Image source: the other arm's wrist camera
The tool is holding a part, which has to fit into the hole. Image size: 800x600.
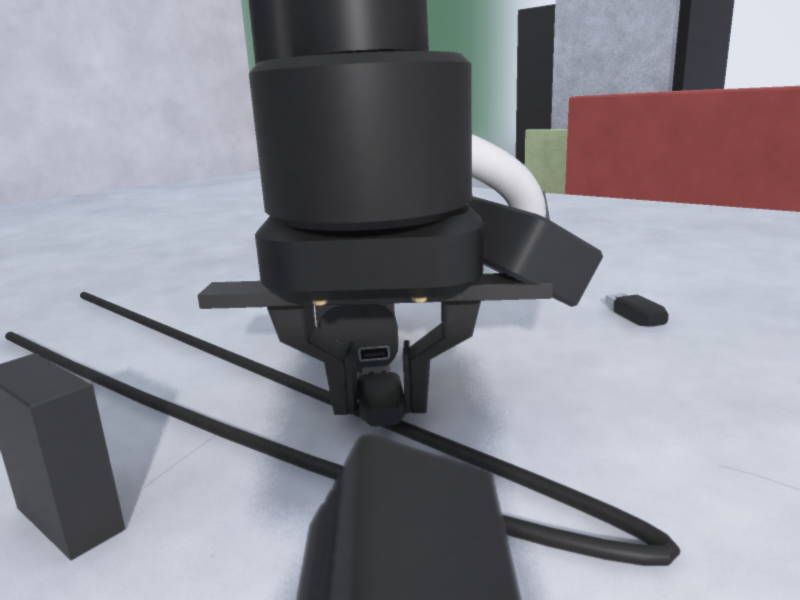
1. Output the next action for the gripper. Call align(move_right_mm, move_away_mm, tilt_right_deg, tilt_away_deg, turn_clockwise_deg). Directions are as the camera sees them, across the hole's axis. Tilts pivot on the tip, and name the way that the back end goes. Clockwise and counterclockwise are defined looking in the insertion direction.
align(0.1, 0.0, 0, 0, 0)
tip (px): (376, 371)
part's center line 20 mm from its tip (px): (380, 392)
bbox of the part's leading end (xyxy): [362, 365, 391, 377]
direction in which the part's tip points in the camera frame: [-0.10, -0.31, 0.95]
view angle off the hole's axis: 23°
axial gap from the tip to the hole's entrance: 19.3 mm
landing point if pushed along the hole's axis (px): (373, 353)
